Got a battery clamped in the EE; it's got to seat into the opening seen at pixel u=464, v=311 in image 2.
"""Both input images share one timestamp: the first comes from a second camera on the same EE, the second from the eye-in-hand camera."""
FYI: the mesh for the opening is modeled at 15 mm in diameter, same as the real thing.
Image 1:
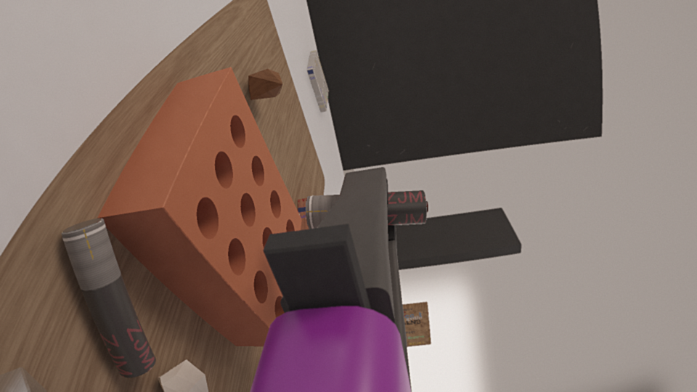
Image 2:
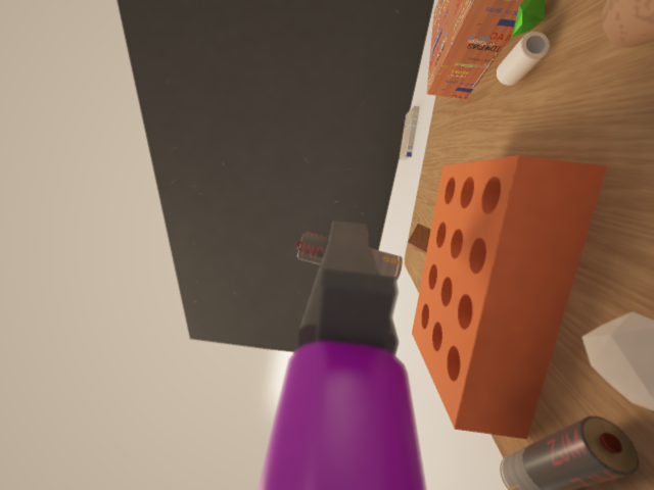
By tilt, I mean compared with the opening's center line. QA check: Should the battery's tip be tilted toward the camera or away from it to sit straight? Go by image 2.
The tip should be tilted 2° toward the camera.
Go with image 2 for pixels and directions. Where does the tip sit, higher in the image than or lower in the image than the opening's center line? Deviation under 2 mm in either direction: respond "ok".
higher
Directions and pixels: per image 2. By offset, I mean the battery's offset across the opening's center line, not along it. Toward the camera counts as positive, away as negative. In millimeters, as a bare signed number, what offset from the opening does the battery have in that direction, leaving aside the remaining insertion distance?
-22
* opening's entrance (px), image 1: [237, 256]
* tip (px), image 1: [308, 212]
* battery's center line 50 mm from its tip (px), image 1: [424, 206]
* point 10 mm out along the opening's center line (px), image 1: [259, 254]
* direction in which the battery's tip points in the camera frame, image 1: [-1.00, 0.05, 0.07]
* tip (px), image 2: [398, 270]
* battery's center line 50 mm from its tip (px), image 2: [301, 244]
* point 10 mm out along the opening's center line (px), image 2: [441, 308]
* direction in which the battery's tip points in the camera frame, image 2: [0.97, 0.25, 0.00]
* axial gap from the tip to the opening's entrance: 25 mm
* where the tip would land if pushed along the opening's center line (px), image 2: [448, 276]
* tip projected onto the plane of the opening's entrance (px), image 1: [255, 219]
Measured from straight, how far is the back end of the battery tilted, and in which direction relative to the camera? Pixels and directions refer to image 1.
6°, away from the camera
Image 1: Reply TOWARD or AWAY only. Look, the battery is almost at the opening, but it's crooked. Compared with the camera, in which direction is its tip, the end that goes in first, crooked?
TOWARD
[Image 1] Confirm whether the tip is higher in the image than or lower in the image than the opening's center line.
higher
